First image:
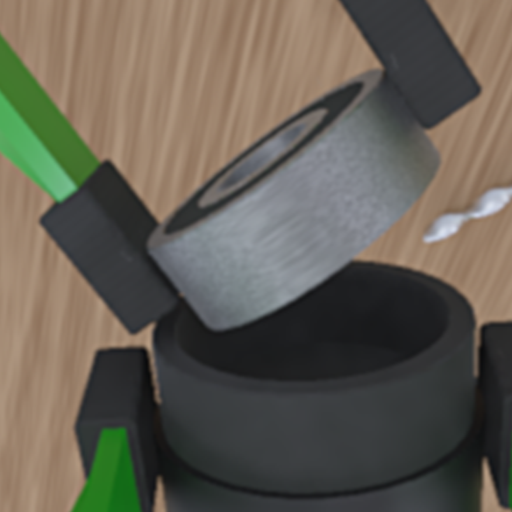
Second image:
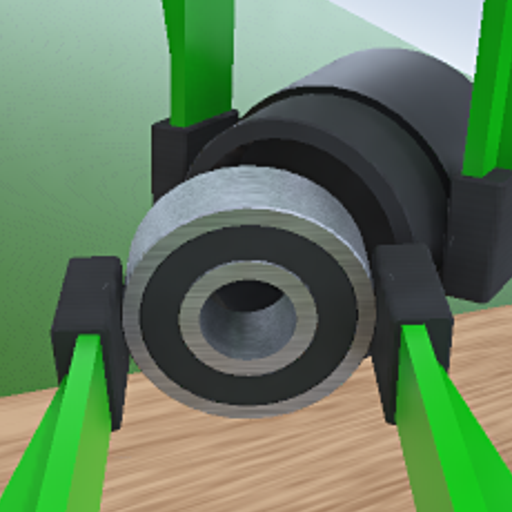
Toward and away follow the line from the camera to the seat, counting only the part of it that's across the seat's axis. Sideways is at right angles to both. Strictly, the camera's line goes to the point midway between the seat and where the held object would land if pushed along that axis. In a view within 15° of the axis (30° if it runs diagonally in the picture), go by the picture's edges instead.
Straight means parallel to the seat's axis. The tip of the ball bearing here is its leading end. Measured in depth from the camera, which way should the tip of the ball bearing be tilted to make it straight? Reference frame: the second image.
Toward the camera
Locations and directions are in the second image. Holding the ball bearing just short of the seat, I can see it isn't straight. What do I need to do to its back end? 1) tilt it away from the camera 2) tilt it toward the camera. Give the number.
1
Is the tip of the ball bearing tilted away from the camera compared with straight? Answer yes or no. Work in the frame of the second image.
yes
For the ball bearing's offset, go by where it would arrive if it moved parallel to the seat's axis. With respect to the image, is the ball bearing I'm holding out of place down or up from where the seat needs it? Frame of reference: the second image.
up
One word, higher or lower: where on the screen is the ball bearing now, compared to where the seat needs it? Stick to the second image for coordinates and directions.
higher
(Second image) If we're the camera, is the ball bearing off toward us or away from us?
away from us
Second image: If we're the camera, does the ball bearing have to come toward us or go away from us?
toward us
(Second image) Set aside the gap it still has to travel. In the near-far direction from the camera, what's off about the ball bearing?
It's too far from the camera.
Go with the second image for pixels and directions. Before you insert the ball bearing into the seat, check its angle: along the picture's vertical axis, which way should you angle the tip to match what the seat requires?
Down
